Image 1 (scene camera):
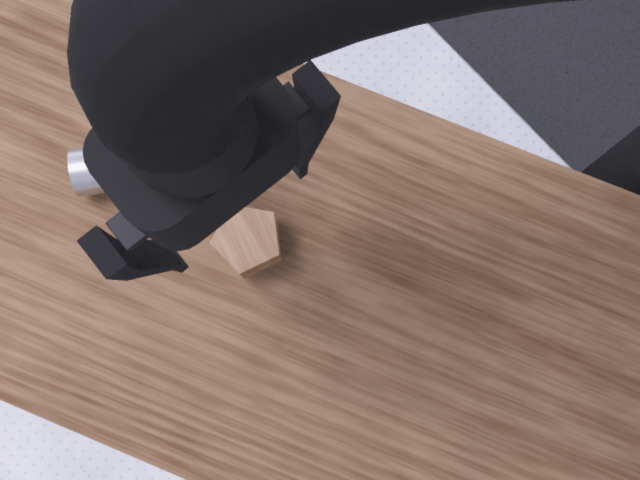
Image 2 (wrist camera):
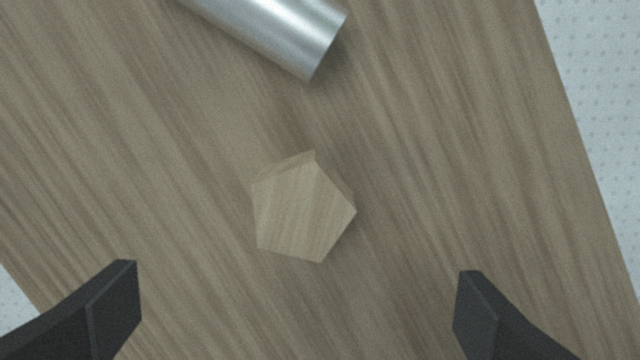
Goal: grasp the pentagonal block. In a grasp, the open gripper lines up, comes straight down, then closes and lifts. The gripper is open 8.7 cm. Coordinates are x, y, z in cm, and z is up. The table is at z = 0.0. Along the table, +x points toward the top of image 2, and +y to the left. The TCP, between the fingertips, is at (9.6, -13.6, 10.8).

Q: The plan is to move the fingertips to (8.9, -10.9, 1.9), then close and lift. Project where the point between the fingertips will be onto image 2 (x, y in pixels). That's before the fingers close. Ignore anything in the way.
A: (253, 211)

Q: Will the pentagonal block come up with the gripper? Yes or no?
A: No

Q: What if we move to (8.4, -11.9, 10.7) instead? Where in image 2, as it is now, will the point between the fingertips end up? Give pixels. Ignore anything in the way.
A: (239, 331)

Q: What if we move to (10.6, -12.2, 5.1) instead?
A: (270, 198)

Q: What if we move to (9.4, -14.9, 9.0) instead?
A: (342, 270)

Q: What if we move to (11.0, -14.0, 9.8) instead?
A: (312, 233)

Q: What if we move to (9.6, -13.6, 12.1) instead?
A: (294, 324)

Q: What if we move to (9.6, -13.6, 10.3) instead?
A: (298, 285)

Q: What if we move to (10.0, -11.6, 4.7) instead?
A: (259, 210)
